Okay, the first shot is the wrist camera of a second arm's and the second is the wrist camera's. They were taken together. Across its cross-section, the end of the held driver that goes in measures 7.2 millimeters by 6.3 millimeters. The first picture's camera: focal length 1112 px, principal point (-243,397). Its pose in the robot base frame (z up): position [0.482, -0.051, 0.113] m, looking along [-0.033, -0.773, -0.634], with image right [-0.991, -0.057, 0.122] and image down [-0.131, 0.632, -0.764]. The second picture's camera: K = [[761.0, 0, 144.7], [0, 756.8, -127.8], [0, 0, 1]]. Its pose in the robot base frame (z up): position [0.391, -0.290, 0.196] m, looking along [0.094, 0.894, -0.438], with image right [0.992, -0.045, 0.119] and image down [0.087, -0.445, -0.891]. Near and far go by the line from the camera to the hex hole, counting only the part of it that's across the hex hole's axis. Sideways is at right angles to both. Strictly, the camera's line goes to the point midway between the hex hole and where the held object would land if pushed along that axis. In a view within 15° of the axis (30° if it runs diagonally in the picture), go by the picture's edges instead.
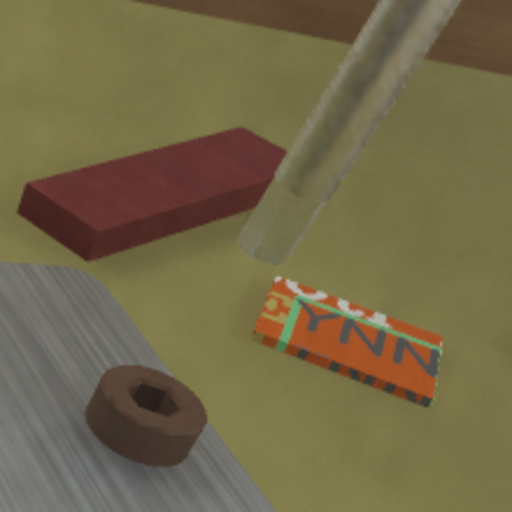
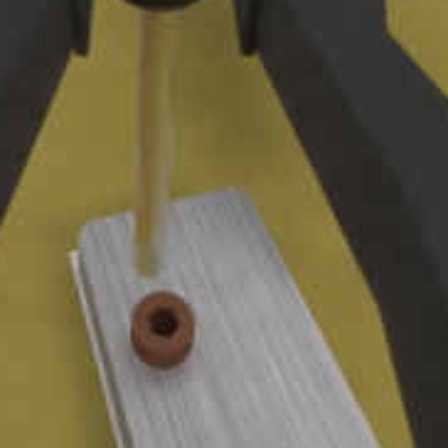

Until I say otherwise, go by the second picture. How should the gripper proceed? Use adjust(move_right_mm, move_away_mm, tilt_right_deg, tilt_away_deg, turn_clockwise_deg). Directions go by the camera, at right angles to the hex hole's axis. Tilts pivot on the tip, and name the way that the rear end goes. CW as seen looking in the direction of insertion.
adjust(4.1, 3.0, 1, -3, 6)
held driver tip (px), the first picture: (261,251)
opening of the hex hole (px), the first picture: (155,396)
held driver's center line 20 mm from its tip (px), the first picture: (348,113)
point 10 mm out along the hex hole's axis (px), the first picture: (186,340)
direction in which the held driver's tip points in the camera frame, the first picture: [-0.21, 0.72, 0.66]
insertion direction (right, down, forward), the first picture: [-0.20, 0.76, 0.61]
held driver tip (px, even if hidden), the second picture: (149,266)
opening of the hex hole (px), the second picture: (163,320)
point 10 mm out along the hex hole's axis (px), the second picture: (165,294)
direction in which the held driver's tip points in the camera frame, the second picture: [-0.02, 0.91, 0.41]
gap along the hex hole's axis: 23.9 mm
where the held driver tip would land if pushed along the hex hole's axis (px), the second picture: (145,331)
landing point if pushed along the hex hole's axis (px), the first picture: (180,392)
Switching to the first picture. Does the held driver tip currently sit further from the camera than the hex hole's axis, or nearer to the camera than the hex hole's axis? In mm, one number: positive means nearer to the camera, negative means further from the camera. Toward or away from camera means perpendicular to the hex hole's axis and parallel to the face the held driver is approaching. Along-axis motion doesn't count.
-4.3
